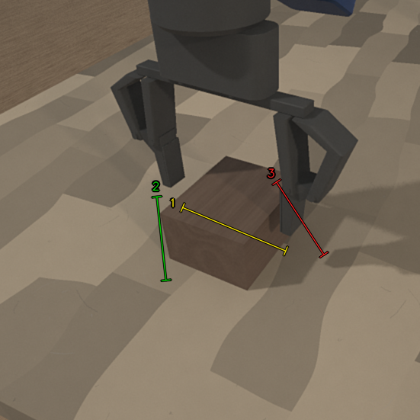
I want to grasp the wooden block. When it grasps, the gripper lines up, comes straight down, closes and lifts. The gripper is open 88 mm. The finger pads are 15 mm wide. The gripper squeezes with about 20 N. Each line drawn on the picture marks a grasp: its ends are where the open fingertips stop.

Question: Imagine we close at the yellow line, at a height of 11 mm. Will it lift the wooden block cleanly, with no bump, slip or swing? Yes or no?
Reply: Yes
